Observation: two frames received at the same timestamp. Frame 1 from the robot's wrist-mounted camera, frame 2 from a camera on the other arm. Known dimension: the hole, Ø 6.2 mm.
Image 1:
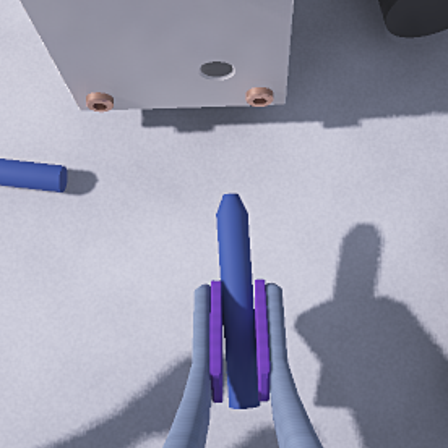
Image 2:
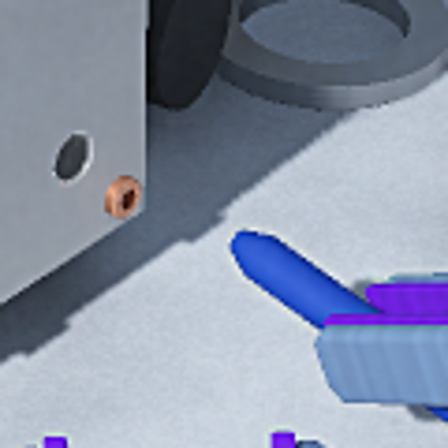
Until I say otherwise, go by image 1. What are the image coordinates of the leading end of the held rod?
x=230, y=194
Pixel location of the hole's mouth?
x=216, y=71
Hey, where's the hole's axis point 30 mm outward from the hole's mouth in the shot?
x=219, y=221
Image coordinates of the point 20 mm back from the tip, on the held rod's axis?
x=237, y=301
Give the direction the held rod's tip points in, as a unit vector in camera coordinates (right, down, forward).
[-0.07, -1.00, -0.01]
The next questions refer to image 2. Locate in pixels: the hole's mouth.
x=74, y=159
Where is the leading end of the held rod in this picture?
x=236, y=239
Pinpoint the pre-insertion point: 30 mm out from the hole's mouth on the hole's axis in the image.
x=262, y=258
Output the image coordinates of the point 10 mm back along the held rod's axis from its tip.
x=301, y=286
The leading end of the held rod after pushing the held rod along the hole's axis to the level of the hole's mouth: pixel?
x=85, y=159
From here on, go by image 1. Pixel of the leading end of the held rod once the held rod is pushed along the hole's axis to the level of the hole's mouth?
x=227, y=73
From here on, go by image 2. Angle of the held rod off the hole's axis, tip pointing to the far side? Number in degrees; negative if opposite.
-10
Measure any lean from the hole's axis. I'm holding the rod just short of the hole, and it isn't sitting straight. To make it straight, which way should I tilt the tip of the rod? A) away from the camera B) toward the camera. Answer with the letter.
A
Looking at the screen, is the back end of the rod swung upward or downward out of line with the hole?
downward
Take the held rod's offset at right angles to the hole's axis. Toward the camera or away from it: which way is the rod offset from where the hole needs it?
Away
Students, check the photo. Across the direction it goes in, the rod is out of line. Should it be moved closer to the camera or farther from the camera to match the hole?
Closer
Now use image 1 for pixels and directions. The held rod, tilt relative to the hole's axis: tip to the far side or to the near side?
near side
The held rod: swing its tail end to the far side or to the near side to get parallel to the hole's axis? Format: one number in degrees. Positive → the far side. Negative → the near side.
-12
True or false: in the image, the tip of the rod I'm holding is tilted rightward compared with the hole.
False
